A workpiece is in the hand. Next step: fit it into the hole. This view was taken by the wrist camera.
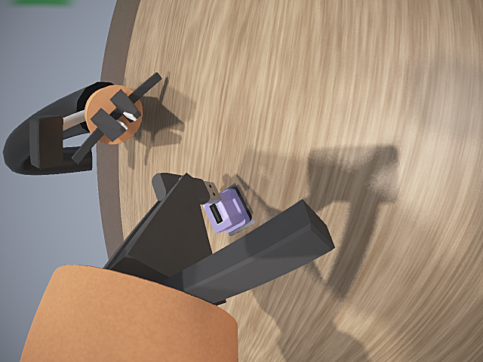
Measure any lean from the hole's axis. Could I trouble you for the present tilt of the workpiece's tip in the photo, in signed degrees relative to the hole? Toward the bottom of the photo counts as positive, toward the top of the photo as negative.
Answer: +6°

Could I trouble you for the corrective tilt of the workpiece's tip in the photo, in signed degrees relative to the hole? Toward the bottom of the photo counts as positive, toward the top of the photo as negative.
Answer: -6°

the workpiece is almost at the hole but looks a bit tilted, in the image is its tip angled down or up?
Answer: its tip is angled down.

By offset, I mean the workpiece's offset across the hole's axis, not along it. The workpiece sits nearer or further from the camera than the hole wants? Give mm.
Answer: Nearer, 5.0 mm.

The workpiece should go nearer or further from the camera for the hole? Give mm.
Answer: Further, 5.0 mm.

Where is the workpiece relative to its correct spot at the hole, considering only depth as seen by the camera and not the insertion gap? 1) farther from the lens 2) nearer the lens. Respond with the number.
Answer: 2

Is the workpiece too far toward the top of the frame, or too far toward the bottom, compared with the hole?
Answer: Too far toward the top
